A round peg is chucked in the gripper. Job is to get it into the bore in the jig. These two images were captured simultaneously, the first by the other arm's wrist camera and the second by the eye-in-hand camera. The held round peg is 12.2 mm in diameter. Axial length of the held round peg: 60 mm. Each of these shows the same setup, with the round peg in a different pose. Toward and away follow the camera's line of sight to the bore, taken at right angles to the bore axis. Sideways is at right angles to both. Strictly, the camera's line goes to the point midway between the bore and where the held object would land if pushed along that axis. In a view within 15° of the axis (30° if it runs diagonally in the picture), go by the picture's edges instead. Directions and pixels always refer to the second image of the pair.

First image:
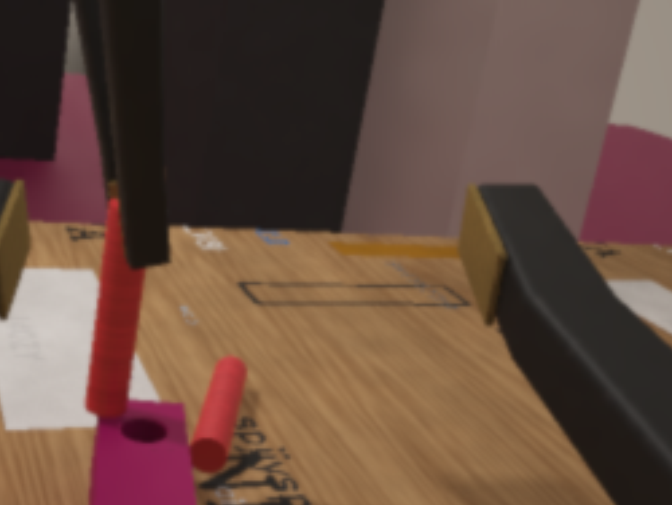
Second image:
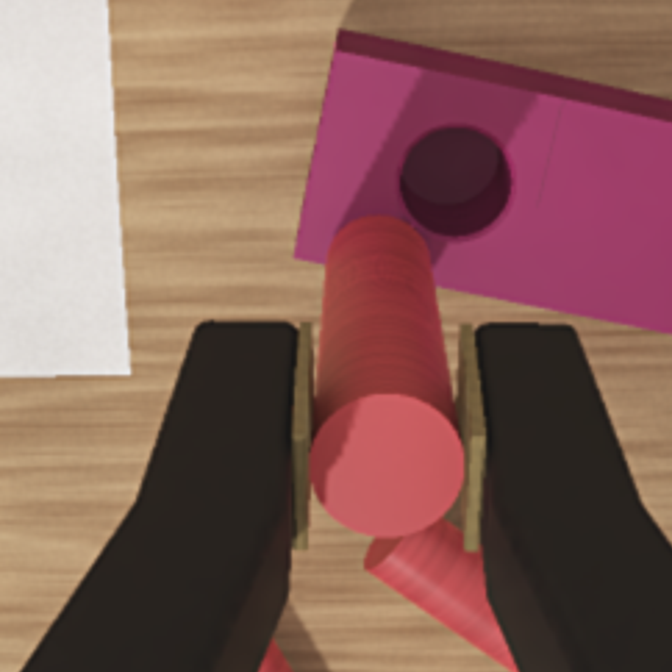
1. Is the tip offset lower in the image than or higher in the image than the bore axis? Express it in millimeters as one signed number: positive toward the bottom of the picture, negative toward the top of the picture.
9

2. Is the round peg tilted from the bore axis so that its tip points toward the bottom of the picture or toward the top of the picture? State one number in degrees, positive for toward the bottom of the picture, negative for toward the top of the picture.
0

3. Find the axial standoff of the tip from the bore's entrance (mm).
2 mm

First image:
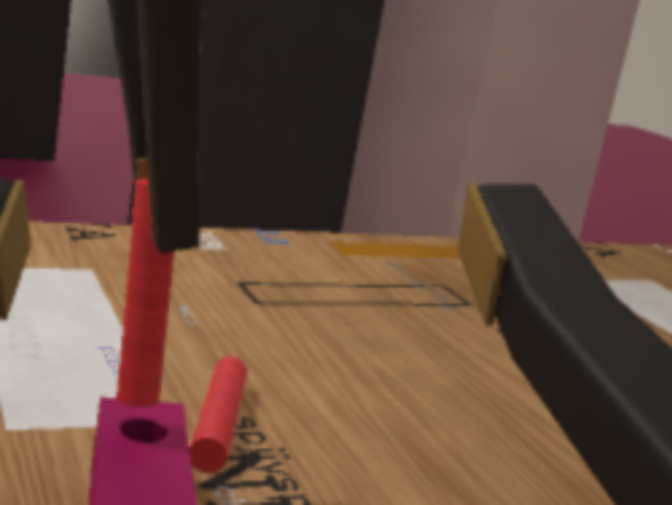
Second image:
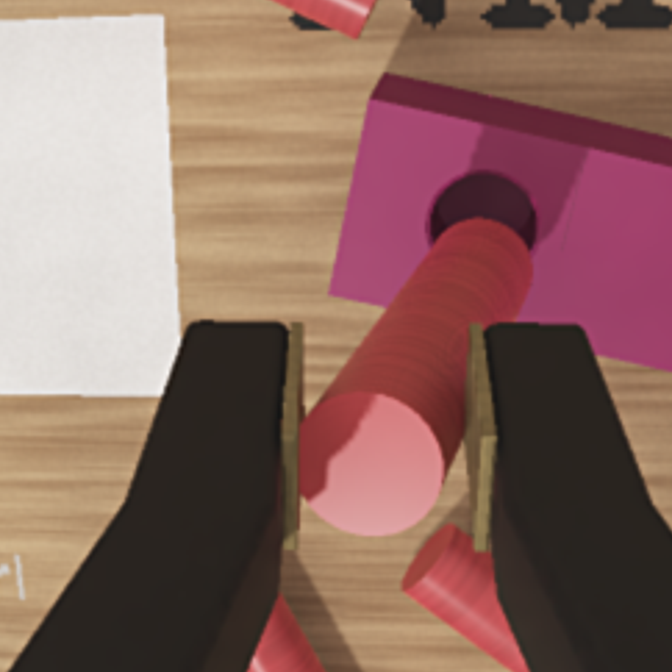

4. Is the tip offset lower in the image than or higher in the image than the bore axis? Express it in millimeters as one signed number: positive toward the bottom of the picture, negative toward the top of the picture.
3

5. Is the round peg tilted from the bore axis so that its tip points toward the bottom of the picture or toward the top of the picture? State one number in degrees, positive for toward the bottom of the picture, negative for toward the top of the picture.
0

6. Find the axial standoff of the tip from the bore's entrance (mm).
9 mm

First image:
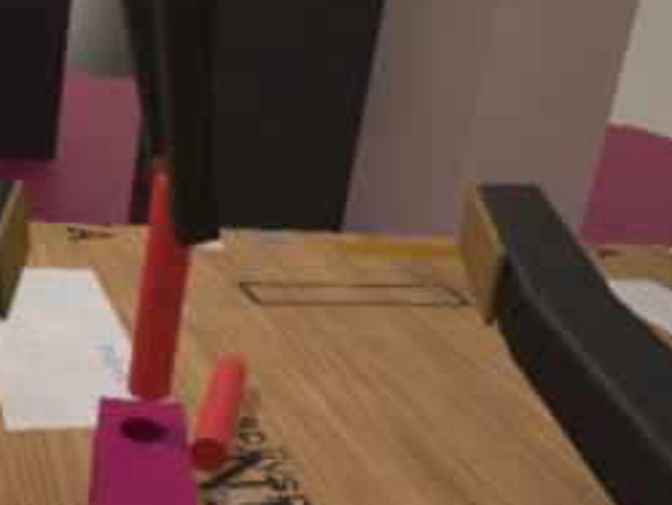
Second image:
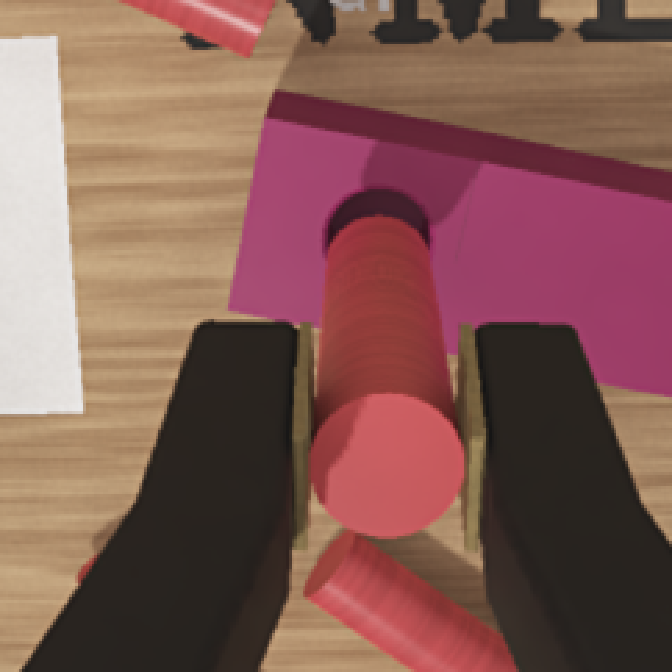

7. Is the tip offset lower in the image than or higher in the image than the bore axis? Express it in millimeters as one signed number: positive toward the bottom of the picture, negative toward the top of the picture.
0

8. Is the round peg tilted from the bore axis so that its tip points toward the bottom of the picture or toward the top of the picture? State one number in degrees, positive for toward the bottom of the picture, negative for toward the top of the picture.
0

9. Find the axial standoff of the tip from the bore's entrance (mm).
12 mm

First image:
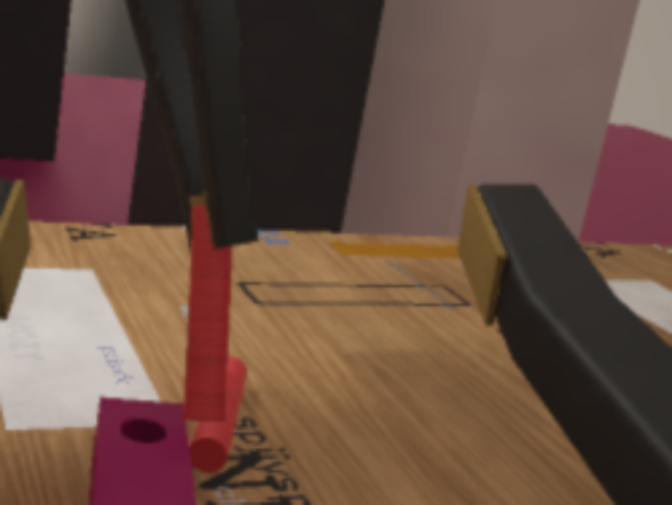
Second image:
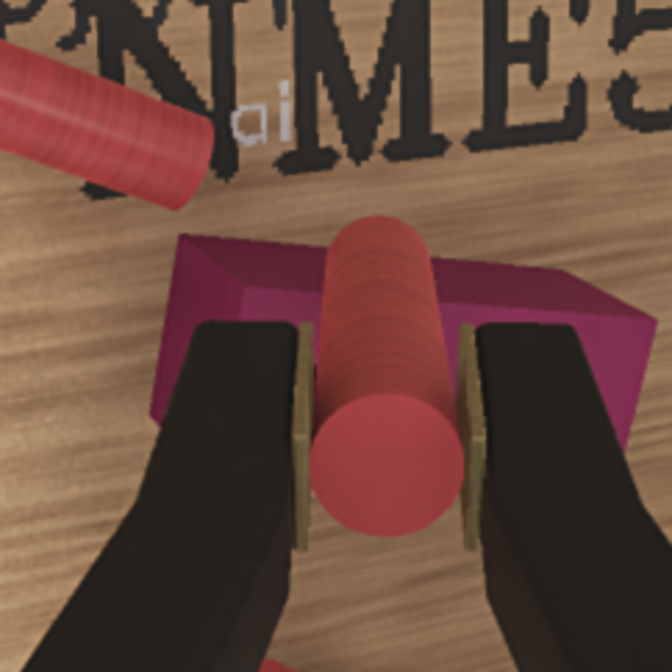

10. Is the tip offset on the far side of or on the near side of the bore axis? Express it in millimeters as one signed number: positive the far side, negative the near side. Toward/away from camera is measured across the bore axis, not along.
-10

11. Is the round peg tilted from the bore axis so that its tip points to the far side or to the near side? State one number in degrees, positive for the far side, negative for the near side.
21

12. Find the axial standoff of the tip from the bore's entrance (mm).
3 mm

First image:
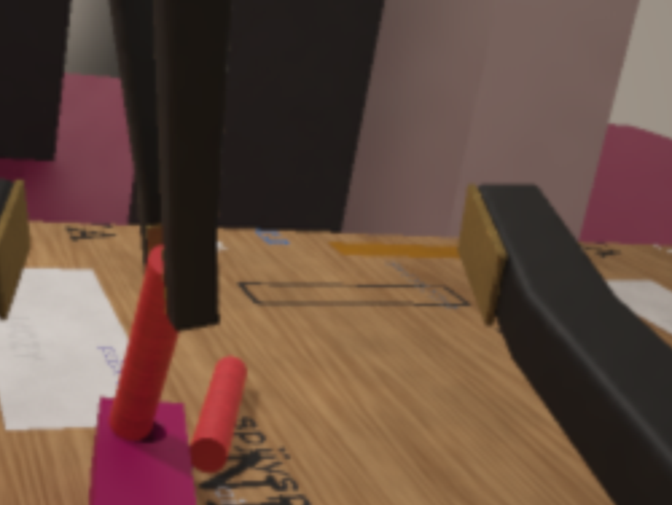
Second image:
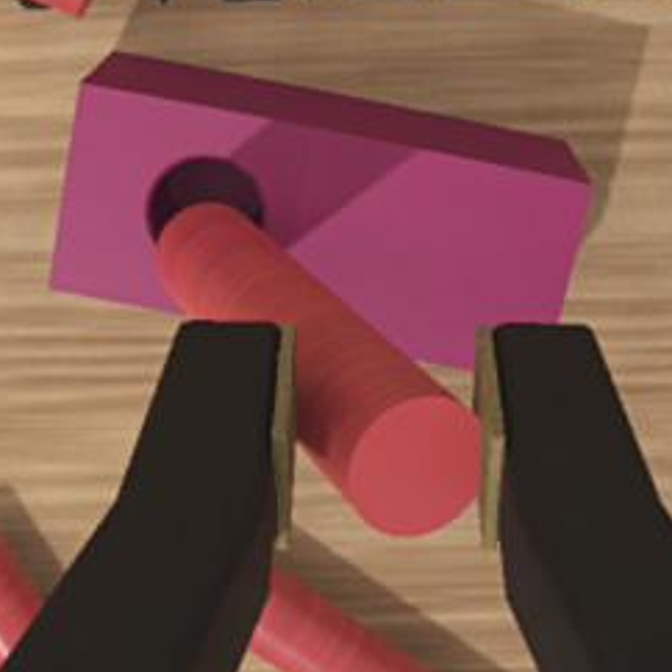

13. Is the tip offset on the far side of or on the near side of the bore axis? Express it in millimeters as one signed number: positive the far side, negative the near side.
4

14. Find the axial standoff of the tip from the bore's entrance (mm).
2 mm
